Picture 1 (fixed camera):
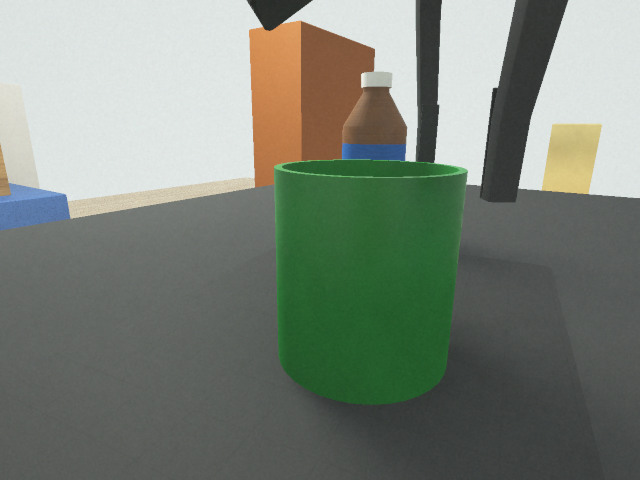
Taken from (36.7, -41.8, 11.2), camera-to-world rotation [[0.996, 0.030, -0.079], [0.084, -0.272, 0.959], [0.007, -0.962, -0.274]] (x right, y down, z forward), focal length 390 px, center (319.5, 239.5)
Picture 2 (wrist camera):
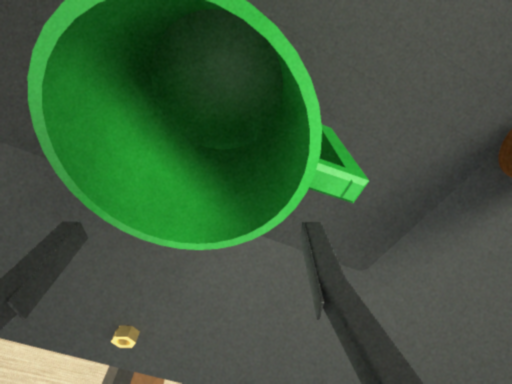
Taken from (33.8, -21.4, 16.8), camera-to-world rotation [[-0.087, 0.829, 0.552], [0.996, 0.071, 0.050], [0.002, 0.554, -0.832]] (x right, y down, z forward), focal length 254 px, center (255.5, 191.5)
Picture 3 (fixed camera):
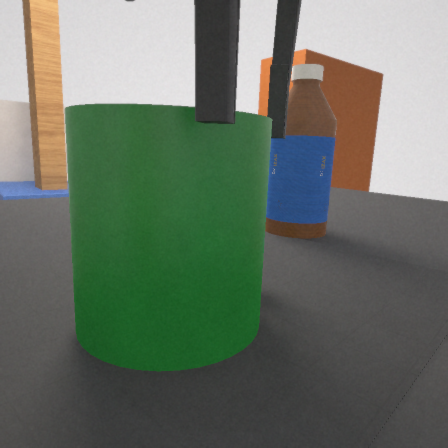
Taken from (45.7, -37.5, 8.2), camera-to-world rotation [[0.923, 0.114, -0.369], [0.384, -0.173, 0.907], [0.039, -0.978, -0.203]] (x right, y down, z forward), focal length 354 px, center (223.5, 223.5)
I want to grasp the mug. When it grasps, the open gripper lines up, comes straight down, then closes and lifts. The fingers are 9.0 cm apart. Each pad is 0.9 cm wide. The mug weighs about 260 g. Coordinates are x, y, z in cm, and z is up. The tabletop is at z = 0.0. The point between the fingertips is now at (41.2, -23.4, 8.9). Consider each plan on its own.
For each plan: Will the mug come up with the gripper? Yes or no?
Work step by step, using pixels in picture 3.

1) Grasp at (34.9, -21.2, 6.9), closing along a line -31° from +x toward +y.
Open fingertips: (122, 166) and (196, 178)
Their height above the table: 6.9 cm
Way in: clear.
The fingers overlap it by 2.6 cm from their tips.
Width at the pads: 0.4 cm
Once gripped, the pads press on it head-on.
Weight: about 260 g
Center of mass: (180, 236), 4.0 cm horizontally from the middle of where it's gripped
The pads can hold that.
Answer: Yes

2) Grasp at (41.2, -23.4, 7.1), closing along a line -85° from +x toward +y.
Open fingertips: (217, 186) and (272, 172)
Their height above the table: 7.1 cm
Way in: clear.
The fingers overlap it by 2.4 cm from their tips.
They meet a corner or a slope.
That's too steep for friction to hold.
Answer: No

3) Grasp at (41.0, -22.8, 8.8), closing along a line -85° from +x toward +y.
Open fingertips: (220, 129) and (272, 140)
Their height above the table: 8.8 cm
Way in: clear.
The fingers overlap it by 0.7 cm from their tips.
They meet a corner or a slope.
That's too steep for friction to hold.
Answer: No

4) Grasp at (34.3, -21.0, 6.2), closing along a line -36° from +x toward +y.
Open fingertips: (122, 176) and (178, 193)
Their height above the table: 6.2 cm
Way in: clear.
The fingers overlap it by 3.3 cm from their tips.
Width at the pads: 0.2 cm
Once gripped, the pads press on it head-on.
Weight: about 260 g
Center of mass: (180, 236), 4.0 cm horizontally from the middle of where it's gripped
The pads can hold that.
Answer: Yes

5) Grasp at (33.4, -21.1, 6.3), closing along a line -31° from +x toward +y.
Open fingertips: (105, 174) and (168, 189)
Their height above the table: 6.3 cm
Way in: clear.
The fingers overlap it by 3.2 cm from their tips.
Width at the pads: 0.3 cm
Once gripped, the pads press on it head-on.
Weight: about 260 g
Center of mass: (180, 236), 4.0 cm horizontally from the middle of where it's gripped
The pads can hold that.
Answer: Yes

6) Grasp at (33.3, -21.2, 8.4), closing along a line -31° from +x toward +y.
Open fingertips: (102, 142) and (166, 144)
Their height above the table: 8.4 cm
Way in: clear.
The fingers overlap it by 1.2 cm from their tips.
Width at the pads: 0.4 cm
Once gripped, the pads press on it head-on.
Weight: about 260 g
Center of mass: (180, 236), 4.1 cm horizontally from the middle of where it's gripped
The pads can hold that.
Answer: Yes
